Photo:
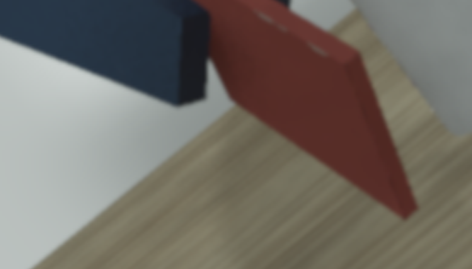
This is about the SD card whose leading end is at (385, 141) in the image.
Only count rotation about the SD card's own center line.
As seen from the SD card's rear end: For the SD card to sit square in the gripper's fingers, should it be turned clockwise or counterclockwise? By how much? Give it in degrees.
counterclockwise, 27 degrees
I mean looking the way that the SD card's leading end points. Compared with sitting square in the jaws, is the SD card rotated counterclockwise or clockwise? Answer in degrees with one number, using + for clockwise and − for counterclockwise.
27
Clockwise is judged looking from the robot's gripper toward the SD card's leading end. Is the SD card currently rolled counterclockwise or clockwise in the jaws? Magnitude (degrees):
clockwise, 27 degrees
